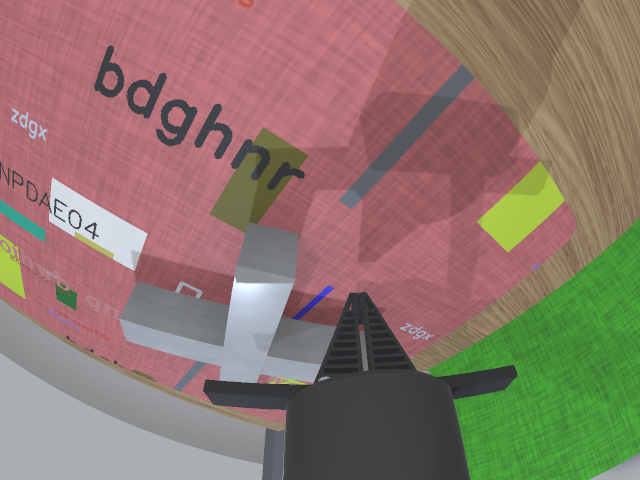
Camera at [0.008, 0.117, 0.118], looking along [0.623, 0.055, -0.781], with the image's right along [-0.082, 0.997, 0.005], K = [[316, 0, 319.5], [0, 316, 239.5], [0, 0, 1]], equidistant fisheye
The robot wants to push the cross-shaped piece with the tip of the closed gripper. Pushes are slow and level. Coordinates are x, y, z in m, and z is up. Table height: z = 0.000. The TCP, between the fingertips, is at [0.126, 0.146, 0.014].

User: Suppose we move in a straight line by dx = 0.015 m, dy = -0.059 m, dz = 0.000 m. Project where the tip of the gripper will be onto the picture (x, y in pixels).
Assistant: [242, 307]

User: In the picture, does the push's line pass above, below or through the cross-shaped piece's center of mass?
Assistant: Above it

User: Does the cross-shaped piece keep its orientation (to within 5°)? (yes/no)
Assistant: no

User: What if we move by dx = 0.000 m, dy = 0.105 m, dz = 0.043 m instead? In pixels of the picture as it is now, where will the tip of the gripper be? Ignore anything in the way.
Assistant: [553, 354]

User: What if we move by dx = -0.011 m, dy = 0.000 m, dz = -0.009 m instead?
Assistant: [360, 267]

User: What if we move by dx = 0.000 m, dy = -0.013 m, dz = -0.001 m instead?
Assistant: [331, 293]

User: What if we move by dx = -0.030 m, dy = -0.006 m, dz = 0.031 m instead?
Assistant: [362, 304]

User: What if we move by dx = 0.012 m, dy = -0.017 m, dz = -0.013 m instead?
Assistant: [322, 292]
